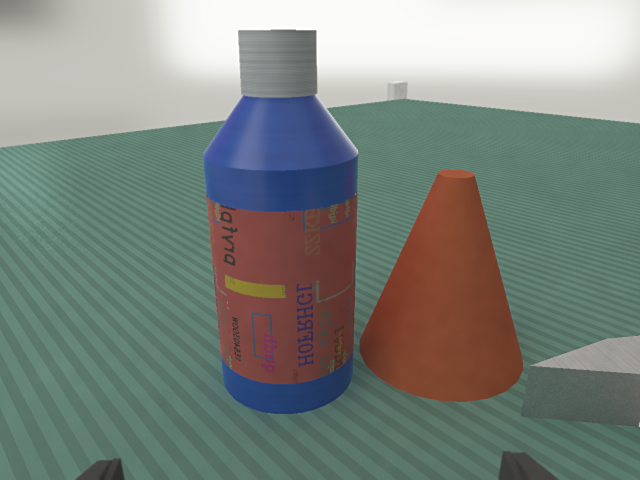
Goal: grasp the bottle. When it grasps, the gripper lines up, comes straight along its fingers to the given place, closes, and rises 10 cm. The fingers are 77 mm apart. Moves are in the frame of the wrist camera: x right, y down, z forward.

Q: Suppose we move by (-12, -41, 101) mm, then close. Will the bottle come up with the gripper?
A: Yes.
